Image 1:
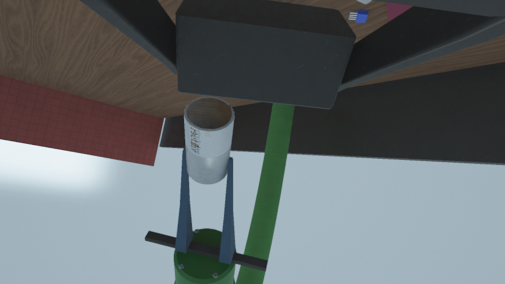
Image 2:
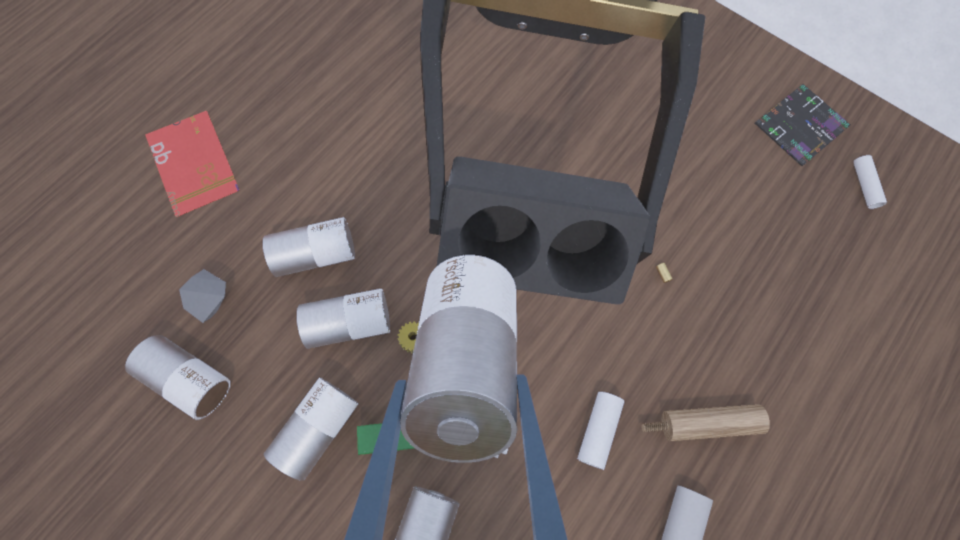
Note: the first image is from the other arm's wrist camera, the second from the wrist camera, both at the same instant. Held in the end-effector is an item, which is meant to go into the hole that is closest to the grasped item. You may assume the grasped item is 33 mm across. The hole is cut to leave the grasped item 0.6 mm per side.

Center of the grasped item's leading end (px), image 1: (209,112)
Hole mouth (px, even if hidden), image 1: (226,78)
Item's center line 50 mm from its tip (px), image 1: (208,159)
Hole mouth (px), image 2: (499,244)
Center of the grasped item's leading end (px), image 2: (471,290)
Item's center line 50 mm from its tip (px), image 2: (461,398)
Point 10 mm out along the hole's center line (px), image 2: (499,254)
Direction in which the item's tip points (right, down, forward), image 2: [0.04, -0.60, 0.80]
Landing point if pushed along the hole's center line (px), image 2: (473,255)
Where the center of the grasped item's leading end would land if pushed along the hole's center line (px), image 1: (211,71)
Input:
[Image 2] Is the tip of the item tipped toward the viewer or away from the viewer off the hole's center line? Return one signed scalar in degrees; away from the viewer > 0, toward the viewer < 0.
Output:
-9
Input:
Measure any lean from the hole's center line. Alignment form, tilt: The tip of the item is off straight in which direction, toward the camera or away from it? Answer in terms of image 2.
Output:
The tip is off straight by 9° toward the camera.
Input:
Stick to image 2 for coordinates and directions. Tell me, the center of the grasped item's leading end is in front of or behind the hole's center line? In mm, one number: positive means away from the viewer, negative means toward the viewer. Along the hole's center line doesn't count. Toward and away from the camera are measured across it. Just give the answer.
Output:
5
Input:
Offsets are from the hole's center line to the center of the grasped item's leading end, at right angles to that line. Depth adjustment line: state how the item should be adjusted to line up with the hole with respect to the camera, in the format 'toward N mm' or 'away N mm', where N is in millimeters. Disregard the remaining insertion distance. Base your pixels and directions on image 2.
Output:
toward 5 mm
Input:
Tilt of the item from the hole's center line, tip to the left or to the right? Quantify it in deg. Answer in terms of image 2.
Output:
Right, 2°
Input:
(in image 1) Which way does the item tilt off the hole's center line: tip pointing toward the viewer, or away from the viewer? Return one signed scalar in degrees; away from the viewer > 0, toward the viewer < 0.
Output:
-9
